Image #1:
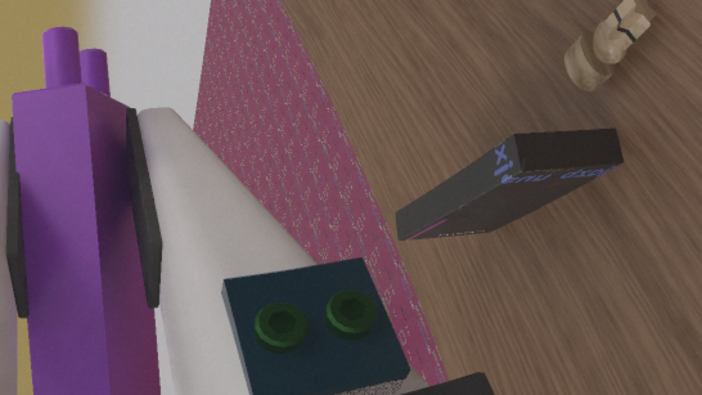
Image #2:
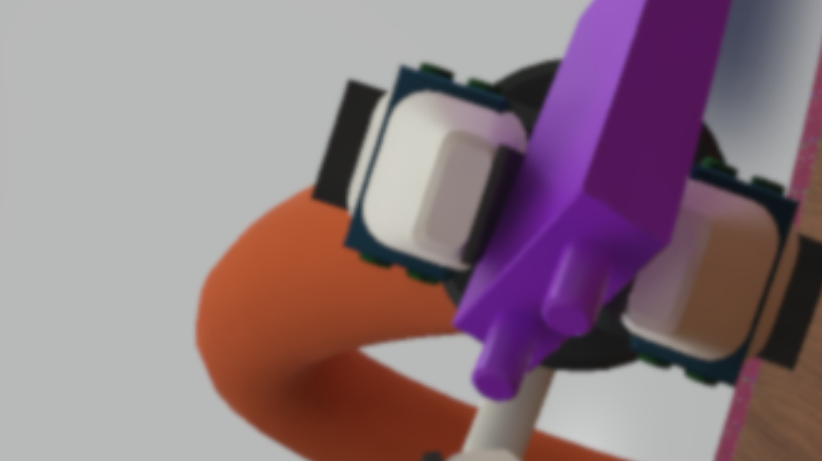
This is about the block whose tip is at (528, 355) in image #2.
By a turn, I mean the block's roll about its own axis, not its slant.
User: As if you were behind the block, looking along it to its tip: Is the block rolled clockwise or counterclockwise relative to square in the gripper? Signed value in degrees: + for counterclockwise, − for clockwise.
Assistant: 19

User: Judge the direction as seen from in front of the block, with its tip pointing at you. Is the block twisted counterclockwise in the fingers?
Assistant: No

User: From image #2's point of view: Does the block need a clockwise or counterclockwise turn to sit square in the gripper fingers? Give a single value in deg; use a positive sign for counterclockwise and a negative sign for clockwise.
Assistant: 19
